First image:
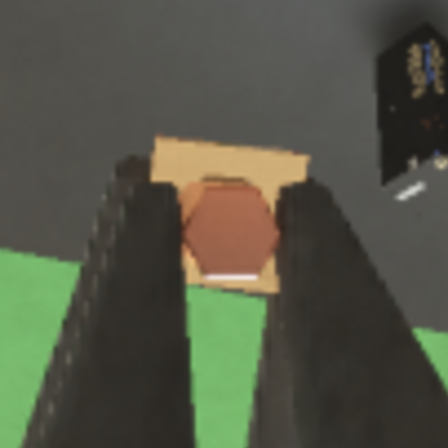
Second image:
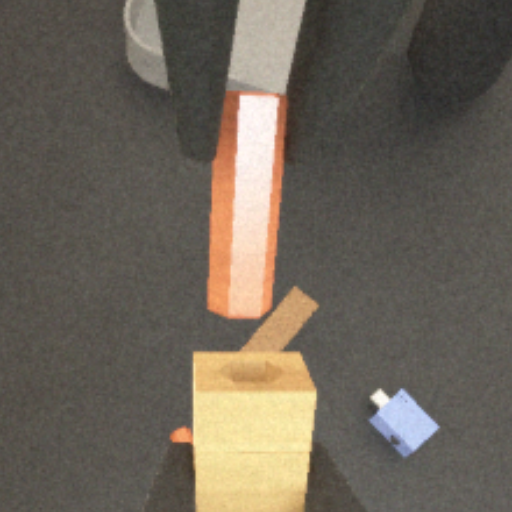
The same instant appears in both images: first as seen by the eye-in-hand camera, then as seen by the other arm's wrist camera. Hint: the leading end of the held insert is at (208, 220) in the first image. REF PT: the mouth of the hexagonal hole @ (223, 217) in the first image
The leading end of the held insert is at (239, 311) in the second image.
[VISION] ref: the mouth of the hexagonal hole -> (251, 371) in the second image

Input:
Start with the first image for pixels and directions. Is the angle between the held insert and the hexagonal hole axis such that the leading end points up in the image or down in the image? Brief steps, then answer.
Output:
Leading end at (208, 220)
30 mm back along its center line: (231, 233)
If it were straight, that would be at (221, 244)
The difference has a component of 11.0 px up in the image
At about 9.79 px/mm, that's 11.0 / 9.79 = 1.1 mm
Its rear end leans asin(1.1 / 30) = 2° that way, so its leading end points down in the image
So: down
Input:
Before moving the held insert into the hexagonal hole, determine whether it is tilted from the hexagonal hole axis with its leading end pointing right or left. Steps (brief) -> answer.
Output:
Leading end at (208, 220)
30 mm back along its center line: (231, 233)
If it were straight, that would be at (221, 244)
The difference has a component of 10.0 px right
At about 9.76 px/mm, that's 10.0 / 9.76 = 1.0 mm
Its rear end leans asin(1.0 / 30) = 2° that way, so its leading end points left
So: left
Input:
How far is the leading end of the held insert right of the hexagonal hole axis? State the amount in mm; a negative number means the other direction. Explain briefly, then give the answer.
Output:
Leading end at (208, 220), hexagonal hole at (223, 217)
Gap along the axis ≈ 10.5 mm
Pushed straight in, it lands at (205, 214)
Its miss has a component of 18.5 px left
Scale that way ≈ 7.45 px/mm
Offset = 18.5 / 7.45 = 2.5 mm
So: -2.5
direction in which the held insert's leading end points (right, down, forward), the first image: [-0.06, -0.17, 0.98]
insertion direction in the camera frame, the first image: [-0.02, -0.21, 0.98]
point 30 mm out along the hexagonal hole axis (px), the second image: (260, 181)
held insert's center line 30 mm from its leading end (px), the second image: (252, 98)
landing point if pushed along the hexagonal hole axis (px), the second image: (237, 371)
